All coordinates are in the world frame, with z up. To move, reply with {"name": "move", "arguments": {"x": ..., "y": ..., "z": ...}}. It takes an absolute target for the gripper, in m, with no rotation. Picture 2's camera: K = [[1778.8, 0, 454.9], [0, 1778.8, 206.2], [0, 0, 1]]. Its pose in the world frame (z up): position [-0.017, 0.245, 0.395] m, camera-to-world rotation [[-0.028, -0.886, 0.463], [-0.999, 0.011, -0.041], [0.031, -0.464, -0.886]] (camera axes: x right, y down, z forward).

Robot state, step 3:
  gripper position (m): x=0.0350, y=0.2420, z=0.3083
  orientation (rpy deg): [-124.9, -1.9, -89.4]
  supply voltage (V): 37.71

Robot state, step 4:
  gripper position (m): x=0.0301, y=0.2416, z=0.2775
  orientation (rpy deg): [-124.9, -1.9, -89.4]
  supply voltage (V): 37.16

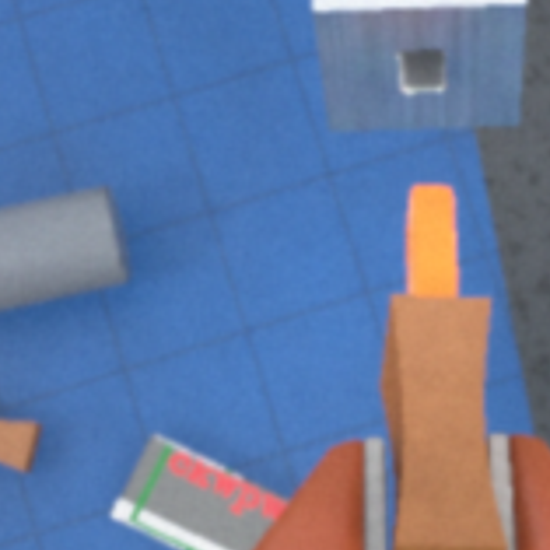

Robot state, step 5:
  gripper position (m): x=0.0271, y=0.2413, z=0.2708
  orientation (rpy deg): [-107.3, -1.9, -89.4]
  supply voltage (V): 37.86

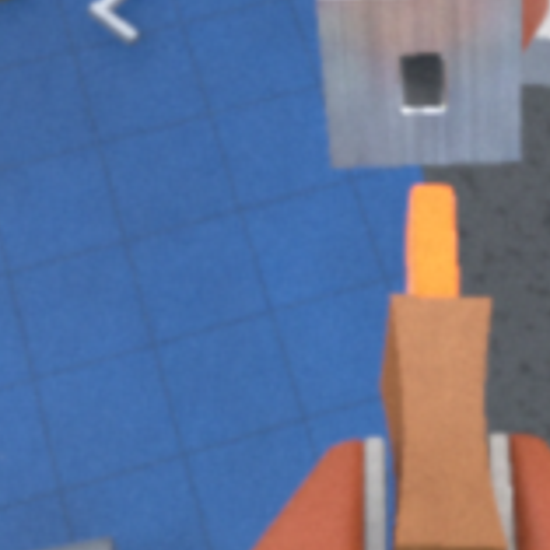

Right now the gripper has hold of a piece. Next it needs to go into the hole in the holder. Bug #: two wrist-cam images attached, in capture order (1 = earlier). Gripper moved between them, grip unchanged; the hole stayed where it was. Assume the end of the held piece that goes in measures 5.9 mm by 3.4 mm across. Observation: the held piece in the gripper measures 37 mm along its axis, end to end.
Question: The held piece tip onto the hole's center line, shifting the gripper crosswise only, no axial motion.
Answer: {"name": "move", "arguments": {"x": 0.0285, "y": 0.2417, "z": 0.2752}}
